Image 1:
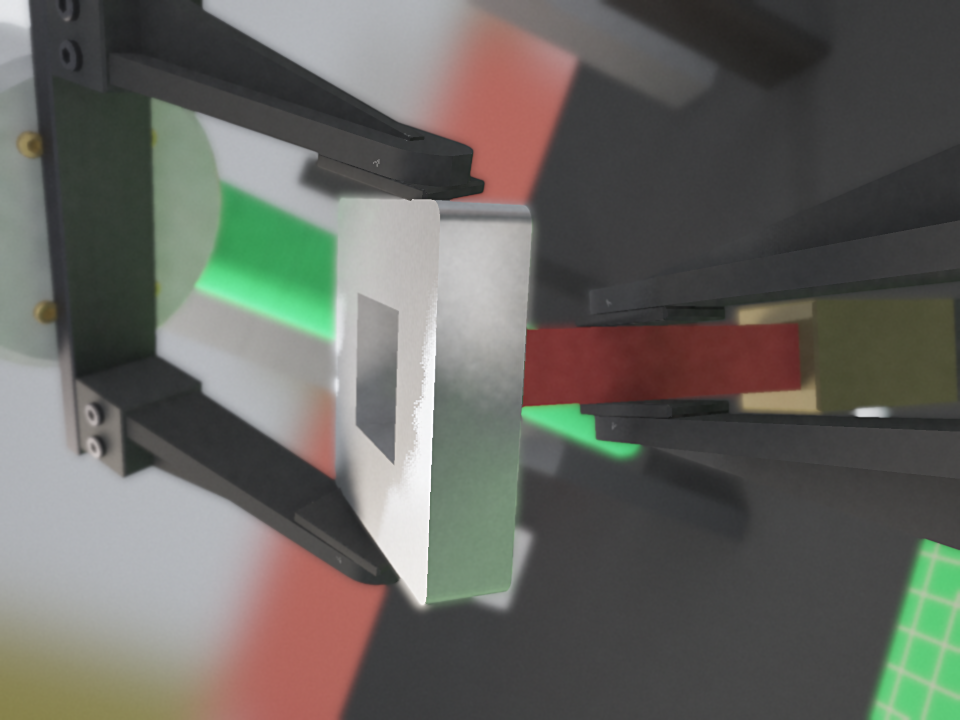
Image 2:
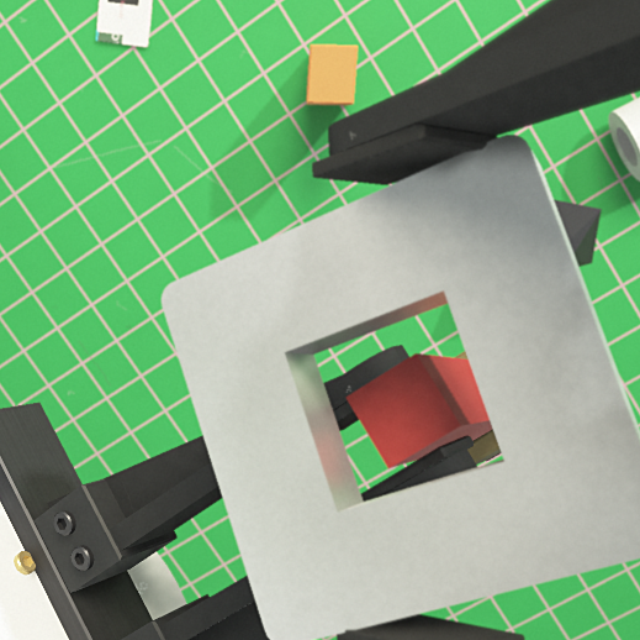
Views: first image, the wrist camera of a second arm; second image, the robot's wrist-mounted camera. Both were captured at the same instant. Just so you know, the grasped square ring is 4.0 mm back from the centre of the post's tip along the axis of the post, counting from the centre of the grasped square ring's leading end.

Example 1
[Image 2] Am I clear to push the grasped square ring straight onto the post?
Not yet. Turn the grasped square ring 12° counterclockwise, as seen from its back end. Then slide it straight on.
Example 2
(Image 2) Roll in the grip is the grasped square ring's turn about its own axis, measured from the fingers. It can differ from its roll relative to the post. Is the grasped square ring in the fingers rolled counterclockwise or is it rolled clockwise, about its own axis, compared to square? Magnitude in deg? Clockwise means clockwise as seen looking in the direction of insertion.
16° counterclockwise
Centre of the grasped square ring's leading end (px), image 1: [450, 370]
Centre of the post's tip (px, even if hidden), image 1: [480, 369]
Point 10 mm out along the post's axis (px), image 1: [420, 372]
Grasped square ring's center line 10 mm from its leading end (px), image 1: [390, 373]
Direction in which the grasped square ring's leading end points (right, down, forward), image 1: [0.92, -0.03, 0.39]
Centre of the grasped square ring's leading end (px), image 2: [411, 402]
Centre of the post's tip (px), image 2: [402, 411]
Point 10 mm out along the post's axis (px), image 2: [384, 413]
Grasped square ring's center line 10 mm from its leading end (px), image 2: [394, 403]
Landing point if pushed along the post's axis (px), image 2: [417, 402]
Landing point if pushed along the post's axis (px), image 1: [473, 369]
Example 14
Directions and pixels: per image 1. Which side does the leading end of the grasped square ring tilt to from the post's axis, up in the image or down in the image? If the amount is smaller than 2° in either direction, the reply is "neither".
neither
